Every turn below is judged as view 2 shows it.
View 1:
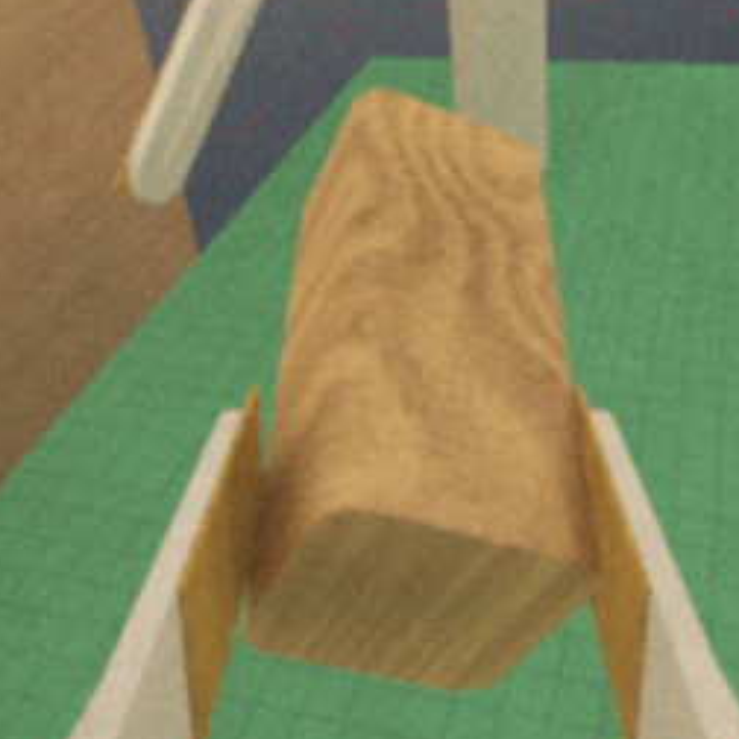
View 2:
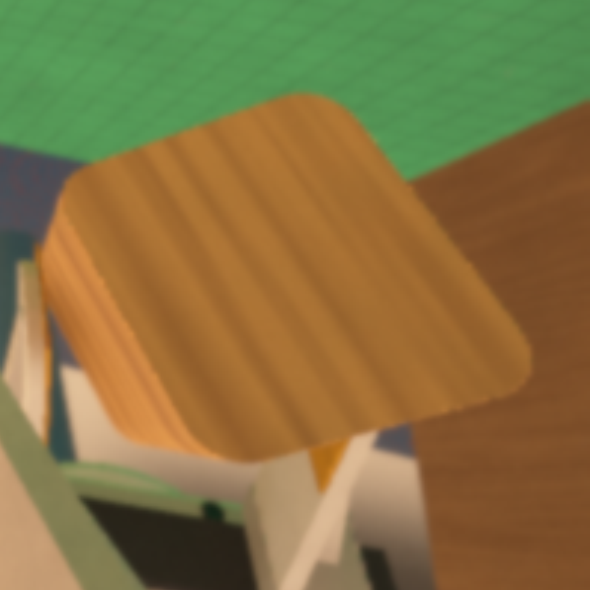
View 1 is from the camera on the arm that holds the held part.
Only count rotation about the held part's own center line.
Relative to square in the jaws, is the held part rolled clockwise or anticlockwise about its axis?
anticlockwise
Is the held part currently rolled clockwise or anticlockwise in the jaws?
anticlockwise
